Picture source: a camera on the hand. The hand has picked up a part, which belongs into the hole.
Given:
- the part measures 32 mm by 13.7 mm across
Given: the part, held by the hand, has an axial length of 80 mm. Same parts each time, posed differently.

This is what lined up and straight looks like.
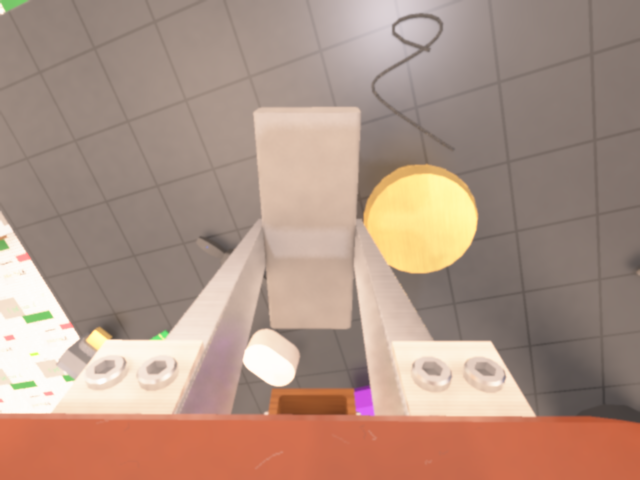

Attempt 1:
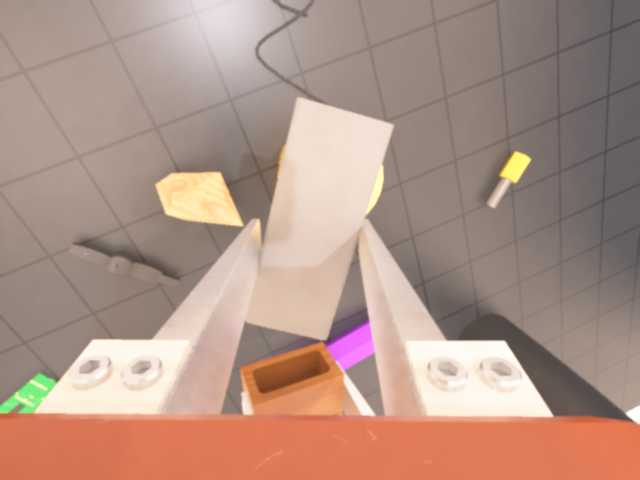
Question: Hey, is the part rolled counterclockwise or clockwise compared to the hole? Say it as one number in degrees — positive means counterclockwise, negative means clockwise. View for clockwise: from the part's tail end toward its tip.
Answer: -24

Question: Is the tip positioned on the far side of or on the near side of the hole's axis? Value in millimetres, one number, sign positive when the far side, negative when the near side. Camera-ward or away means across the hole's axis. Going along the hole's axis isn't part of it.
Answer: -7.2

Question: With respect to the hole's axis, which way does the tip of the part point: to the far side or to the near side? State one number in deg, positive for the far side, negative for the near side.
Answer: -9

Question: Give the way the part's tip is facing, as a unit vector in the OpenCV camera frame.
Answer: [-0.26, 0.92, 0.28]

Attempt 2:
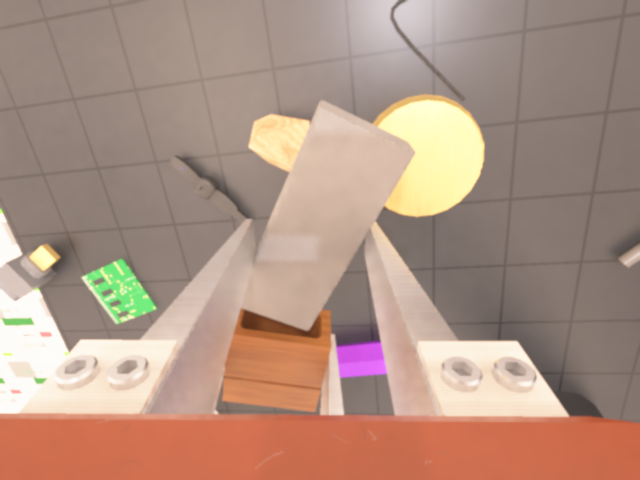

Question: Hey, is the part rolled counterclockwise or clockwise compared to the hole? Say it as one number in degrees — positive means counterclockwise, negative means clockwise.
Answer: 0

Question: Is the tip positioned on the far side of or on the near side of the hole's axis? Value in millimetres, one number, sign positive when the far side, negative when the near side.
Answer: 0.6

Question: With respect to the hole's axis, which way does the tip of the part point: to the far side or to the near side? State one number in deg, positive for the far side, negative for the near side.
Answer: 3

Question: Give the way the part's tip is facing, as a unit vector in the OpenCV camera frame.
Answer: [-0.41, 0.77, 0.48]

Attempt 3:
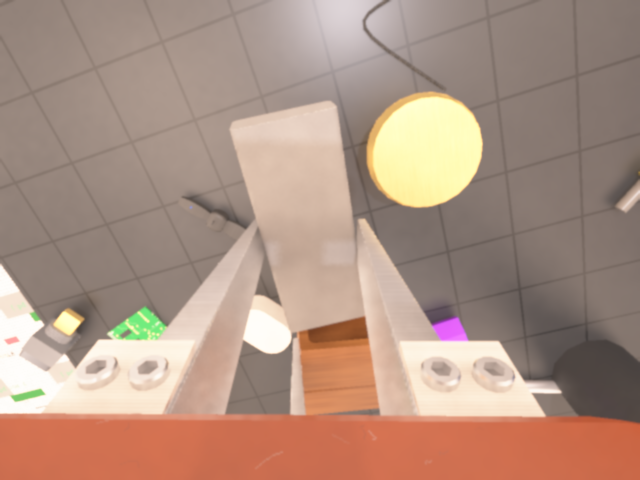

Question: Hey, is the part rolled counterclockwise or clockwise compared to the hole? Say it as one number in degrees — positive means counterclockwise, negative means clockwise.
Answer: 1

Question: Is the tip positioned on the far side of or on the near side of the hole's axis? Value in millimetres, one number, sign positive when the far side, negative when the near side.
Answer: -6.6

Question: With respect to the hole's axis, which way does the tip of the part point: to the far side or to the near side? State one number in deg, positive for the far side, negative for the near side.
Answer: 4

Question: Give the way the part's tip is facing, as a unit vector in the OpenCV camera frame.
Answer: [0.18, 0.84, 0.51]

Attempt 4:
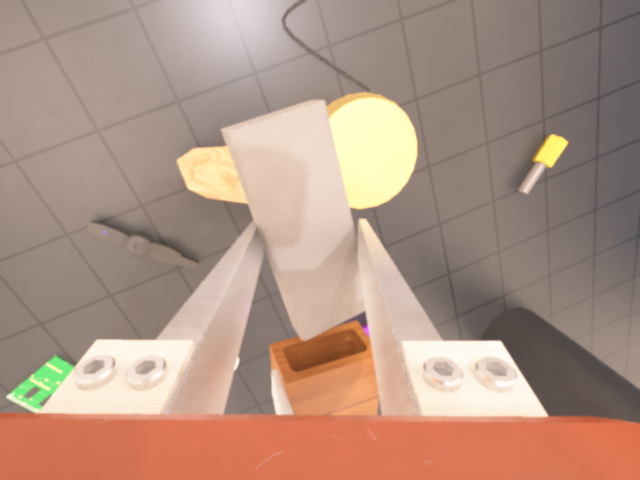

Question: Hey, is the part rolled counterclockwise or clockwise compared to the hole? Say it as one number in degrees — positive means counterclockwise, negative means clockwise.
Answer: 2

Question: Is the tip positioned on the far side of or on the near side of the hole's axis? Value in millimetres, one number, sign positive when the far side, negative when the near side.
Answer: 4.7

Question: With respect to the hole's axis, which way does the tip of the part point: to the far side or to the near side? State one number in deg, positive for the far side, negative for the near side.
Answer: 1

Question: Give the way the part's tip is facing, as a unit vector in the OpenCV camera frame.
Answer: [0.25, 0.86, 0.45]

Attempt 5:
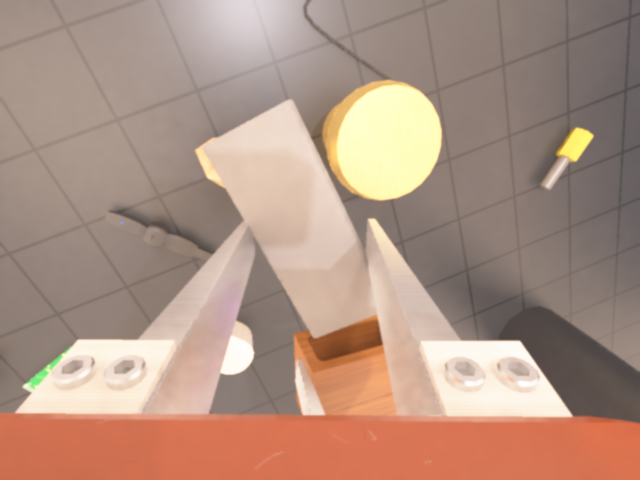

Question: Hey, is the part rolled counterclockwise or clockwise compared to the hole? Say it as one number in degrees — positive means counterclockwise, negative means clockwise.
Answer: -21

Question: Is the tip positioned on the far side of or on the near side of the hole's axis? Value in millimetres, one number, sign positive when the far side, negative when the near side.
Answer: 2.4

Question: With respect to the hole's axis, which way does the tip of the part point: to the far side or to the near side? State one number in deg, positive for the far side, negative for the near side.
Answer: -3

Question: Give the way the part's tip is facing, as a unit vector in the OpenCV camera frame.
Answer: [0.44, 0.84, 0.32]
